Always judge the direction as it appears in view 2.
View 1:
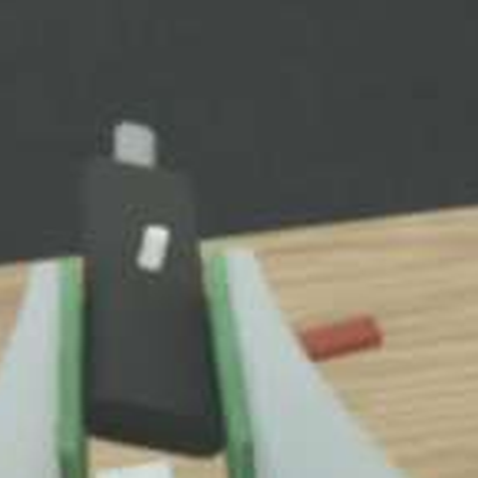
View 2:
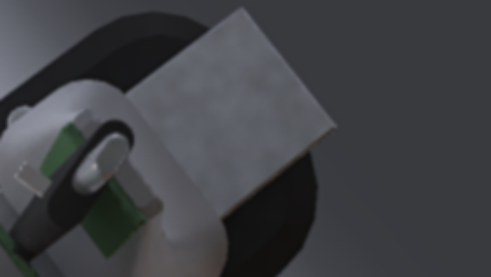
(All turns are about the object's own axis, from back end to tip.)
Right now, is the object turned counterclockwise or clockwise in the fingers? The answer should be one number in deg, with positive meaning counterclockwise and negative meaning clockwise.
17
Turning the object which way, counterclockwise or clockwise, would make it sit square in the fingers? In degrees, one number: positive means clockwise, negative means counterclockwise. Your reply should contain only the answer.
17
